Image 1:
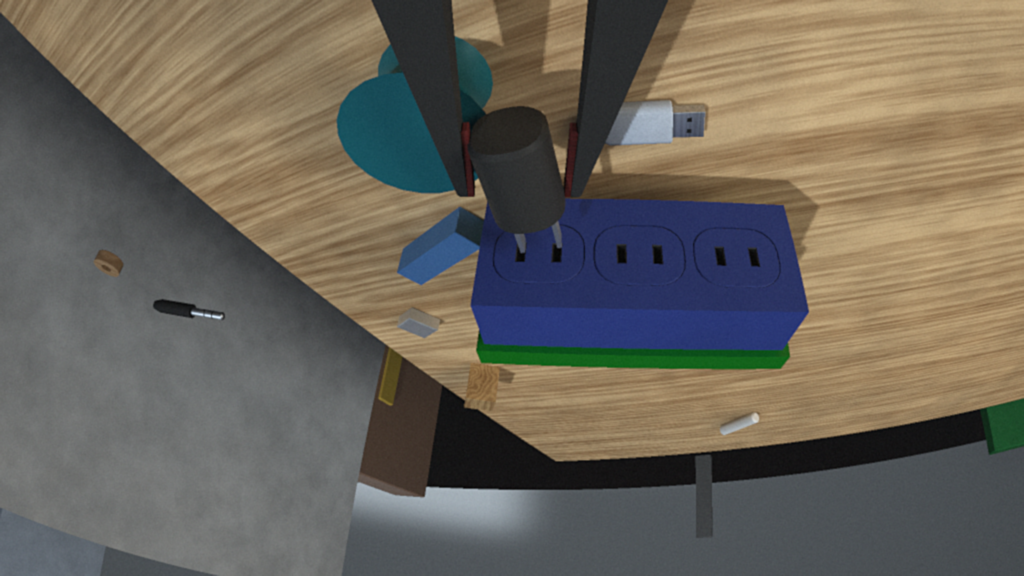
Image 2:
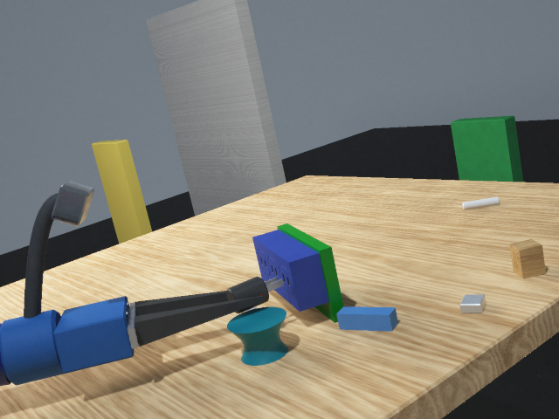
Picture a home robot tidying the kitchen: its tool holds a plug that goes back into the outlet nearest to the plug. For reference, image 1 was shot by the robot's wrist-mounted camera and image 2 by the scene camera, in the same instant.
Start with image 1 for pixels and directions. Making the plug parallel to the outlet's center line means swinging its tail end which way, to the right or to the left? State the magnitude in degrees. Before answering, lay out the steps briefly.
Leading end at [541, 243]
50 mm back along its center line: [506, 129]
If it were straight, that would be at [527, 133]
The difference has a component of 21.3 px to the left
At about 3.66 px/mm, that's 21.3 / 3.66 = 5.8 mm
Its tail end leans asin(5.8 / 50) = 7° that way, so its leading end points to the right
Answer: 7 deg right
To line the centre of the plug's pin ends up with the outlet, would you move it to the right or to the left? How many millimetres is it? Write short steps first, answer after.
Leading end at [541, 243], outlet at [538, 252]
Gap along the axis ≈ 5.0 mm
Pushed straight in, it lands at [542, 252]
Its miss has a component of 3.6 px to the right
Scale that way ≈ 2.84 px/mm
Offset = 3.6 / 2.84 = 1.3 mm
Answer: 1.3 mm left
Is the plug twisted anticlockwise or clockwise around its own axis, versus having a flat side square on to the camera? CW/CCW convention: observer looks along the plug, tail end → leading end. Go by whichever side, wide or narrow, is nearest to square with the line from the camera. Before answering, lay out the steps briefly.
Across its leading end, its midline runs from [521, 246] to [561, 241]
Square to the camera, that would run from [521, 249] to [561, 237]
So it's rolled about 12° clockwise
Answer: Clockwise
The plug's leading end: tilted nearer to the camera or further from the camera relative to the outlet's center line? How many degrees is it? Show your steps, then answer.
Leading end at [541, 243]
50 mm back along its center line: [506, 129]
If it were straight, that would be at [527, 133]
The difference has a component of 8.0 px further from the camera
At about 2.34 px/mm, that's 8.0 / 2.34 = 3.4 mm
Its tail end leans asin(3.4 / 50) = 4° that way, so its leading end points nearer to the camera
Answer: 4 deg nearer
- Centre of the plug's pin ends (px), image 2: [280, 280]
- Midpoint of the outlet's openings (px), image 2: [286, 279]
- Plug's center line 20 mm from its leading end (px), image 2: [261, 289]
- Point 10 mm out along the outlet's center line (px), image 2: [275, 282]
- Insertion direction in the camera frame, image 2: [0.92, -0.27, 0.27]
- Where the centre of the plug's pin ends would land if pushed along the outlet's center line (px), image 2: [285, 279]
